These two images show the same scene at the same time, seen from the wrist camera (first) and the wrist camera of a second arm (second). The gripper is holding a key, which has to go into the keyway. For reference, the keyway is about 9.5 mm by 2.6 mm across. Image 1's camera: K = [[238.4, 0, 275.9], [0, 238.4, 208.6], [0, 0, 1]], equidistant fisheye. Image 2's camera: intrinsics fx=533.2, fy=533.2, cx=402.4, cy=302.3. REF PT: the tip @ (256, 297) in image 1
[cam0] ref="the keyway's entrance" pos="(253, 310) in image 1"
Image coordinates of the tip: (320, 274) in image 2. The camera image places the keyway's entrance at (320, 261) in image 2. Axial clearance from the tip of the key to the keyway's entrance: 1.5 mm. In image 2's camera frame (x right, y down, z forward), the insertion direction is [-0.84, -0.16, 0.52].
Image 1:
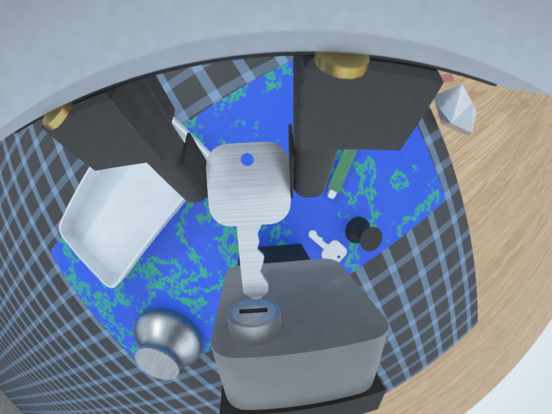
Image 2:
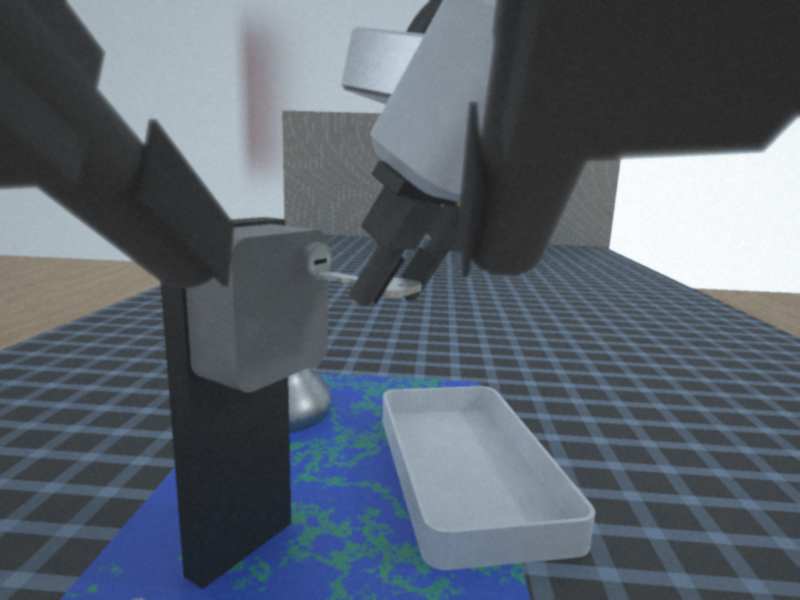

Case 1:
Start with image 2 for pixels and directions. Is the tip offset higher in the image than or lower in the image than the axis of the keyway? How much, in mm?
lower, 6.2 mm
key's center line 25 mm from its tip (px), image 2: (361, 281)

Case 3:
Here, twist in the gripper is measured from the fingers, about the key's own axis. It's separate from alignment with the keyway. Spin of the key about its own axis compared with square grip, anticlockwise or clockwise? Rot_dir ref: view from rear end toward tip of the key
anticlockwise
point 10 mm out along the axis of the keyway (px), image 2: (336, 264)

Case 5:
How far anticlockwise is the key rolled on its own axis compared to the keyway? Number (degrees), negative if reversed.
0
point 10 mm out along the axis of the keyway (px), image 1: (250, 285)
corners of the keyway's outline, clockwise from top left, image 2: (313, 260), (326, 257), (326, 263), (313, 265)
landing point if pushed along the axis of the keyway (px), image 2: (318, 274)

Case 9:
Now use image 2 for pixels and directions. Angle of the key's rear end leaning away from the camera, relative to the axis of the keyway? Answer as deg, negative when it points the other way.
0

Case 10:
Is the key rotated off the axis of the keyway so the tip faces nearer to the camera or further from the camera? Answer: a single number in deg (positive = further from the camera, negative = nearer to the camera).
0
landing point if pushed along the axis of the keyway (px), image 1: (257, 301)

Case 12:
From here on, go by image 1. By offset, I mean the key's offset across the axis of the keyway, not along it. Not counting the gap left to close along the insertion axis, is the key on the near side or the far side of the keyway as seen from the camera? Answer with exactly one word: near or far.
far
